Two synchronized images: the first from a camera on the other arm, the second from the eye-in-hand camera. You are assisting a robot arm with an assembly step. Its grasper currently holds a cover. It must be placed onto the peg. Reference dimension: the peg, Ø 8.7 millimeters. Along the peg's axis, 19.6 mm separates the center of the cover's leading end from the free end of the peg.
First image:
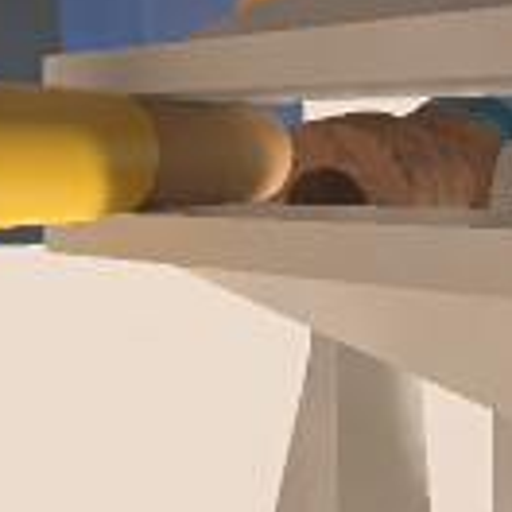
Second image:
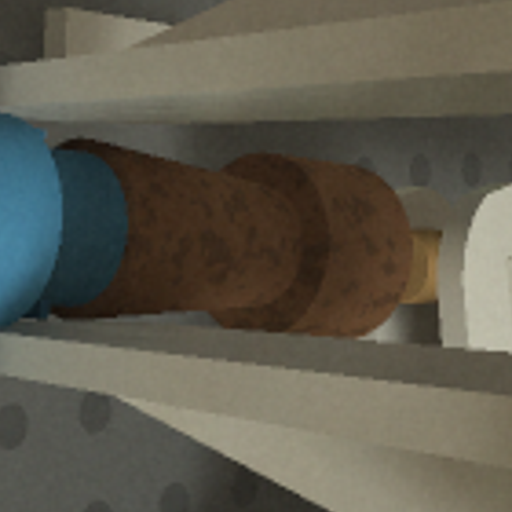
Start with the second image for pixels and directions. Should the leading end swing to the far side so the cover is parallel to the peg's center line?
yes
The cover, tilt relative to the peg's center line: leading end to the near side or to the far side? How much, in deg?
5° to the near side
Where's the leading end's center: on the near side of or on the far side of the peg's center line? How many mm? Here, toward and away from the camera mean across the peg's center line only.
5.9 mm to the near side
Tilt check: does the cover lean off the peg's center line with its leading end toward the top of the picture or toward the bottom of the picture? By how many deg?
3° down
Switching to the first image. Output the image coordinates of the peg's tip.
x=246, y=153
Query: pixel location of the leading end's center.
x=326, y=213
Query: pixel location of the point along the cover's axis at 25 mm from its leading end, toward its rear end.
x=408, y=185
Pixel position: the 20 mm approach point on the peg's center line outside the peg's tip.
x=341, y=153
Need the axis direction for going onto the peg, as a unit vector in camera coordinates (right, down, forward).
[-0.56, -0.01, -0.83]
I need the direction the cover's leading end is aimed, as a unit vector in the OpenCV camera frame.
[-0.51, 0.08, -0.86]
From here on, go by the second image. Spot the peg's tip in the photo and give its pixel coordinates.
x=394, y=265
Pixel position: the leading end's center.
x=340, y=252
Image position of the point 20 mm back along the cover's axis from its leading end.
x=204, y=240
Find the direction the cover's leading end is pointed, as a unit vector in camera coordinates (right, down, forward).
[0.80, 0.09, 0.59]
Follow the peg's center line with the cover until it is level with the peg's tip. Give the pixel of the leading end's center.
x=440, y=253
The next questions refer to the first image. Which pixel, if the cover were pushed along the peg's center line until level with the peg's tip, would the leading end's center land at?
x=232, y=220
